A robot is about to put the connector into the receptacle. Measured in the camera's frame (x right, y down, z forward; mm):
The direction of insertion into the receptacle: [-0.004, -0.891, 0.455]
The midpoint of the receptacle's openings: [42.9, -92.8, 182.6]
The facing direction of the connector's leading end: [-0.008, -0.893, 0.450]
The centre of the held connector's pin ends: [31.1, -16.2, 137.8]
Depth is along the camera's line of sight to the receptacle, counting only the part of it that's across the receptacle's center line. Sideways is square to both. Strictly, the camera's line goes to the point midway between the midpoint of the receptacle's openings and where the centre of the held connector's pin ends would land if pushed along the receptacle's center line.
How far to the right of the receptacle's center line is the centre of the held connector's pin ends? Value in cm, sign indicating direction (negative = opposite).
-1.00
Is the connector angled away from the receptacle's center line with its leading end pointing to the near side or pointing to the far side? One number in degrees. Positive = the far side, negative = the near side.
0
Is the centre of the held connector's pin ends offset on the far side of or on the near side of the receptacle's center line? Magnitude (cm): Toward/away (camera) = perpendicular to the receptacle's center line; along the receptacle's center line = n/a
Near side, 0.85 cm
